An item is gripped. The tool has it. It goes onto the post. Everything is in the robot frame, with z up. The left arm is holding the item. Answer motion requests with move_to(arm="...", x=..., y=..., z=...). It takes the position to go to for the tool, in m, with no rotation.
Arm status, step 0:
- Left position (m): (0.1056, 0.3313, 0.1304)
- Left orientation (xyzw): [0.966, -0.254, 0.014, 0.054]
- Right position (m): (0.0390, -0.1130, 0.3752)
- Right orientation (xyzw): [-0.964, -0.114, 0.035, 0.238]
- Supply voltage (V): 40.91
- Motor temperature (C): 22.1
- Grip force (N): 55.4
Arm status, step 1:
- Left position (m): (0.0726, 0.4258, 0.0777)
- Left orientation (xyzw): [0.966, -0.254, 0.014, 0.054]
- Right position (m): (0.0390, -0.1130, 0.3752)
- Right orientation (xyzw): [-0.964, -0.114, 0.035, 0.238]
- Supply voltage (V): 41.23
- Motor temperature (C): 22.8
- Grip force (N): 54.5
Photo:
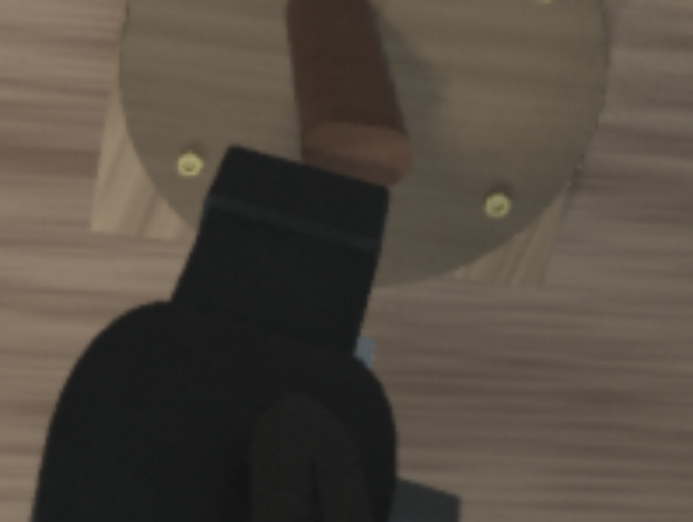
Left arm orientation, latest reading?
[0.966, -0.254, 0.014, 0.054]
